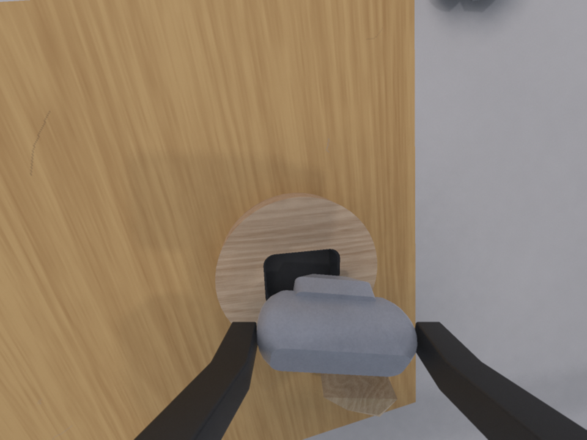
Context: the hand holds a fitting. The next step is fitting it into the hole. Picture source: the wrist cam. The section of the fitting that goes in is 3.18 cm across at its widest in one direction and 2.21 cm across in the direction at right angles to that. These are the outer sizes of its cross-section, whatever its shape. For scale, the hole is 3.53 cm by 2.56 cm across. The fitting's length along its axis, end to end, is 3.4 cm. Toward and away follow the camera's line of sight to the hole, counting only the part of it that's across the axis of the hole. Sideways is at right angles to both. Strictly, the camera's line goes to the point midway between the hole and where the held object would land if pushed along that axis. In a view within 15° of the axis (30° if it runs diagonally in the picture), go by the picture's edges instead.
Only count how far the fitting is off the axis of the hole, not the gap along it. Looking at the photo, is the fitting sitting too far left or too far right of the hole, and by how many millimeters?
Too far right, 8.5 mm

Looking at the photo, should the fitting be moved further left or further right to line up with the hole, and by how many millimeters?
Further left, 8.5 mm

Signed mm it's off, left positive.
-8.5 mm

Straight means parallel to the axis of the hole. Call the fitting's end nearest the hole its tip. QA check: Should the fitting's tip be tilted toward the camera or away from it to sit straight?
The tip should be tilted 12.7° away from the camera.

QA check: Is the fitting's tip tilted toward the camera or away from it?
The tip is tilted 12.7° toward the camera.

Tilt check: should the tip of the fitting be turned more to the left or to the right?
left

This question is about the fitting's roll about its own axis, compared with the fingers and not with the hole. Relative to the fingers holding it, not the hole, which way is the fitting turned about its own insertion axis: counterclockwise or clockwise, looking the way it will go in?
Clockwise

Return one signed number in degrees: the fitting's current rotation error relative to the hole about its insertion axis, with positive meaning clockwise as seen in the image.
6.4

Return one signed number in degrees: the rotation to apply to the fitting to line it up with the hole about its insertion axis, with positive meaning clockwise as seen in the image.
-6.4

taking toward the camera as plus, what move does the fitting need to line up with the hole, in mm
+4.6 mm
